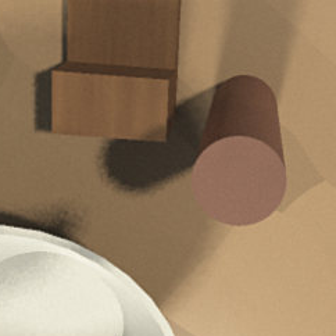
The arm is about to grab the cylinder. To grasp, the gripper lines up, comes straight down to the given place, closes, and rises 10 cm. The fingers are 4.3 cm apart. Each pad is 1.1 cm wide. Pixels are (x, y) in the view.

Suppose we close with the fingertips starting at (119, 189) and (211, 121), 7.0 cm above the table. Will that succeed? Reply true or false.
false
